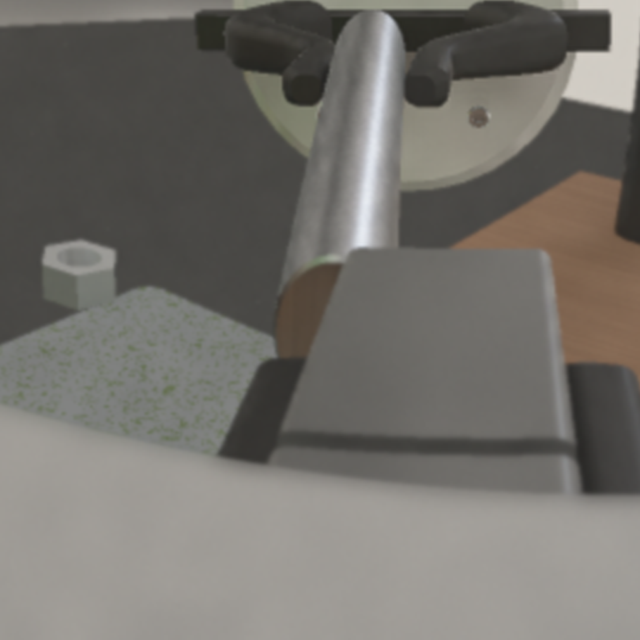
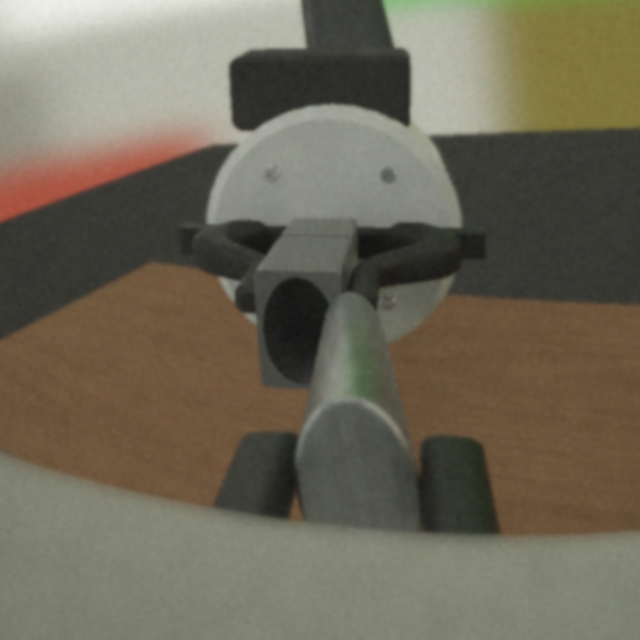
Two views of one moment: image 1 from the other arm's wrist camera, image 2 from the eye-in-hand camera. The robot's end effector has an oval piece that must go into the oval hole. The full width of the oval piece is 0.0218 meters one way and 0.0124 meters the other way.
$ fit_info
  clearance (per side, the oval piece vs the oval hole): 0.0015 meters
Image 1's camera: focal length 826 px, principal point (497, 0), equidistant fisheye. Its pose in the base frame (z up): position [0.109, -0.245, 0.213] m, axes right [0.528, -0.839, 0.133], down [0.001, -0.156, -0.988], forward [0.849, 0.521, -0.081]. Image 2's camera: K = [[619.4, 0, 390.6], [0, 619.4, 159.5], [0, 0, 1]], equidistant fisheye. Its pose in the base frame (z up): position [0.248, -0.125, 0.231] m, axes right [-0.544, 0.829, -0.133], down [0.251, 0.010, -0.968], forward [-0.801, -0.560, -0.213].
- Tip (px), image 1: (332, 340)
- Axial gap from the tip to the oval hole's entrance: 0.5 cm
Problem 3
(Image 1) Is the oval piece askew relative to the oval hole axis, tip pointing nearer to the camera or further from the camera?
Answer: Further
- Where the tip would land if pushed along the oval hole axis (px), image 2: (357, 333)
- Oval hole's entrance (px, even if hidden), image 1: (451, 376)
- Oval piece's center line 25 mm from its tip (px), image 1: (349, 202)
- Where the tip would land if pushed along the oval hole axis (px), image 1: (322, 369)
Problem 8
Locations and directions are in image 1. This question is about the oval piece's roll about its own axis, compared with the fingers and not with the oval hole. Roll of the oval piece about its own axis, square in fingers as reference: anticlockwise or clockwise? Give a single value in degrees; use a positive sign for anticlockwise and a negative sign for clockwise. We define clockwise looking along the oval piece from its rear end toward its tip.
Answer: 9
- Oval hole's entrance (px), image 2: (299, 332)
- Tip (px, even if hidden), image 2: (355, 344)
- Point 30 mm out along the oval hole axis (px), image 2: (271, 406)
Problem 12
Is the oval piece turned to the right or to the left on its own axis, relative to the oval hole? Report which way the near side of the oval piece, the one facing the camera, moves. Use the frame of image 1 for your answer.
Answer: Right
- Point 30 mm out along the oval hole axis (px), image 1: (463, 242)
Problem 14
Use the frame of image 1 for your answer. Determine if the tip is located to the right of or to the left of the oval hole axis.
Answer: Left
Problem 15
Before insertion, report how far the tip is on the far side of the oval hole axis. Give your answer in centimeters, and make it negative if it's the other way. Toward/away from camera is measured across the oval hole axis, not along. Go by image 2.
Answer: -0.4
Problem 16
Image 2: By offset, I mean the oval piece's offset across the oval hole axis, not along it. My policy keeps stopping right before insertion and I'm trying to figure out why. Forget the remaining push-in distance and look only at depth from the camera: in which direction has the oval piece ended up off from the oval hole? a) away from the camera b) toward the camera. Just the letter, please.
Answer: b
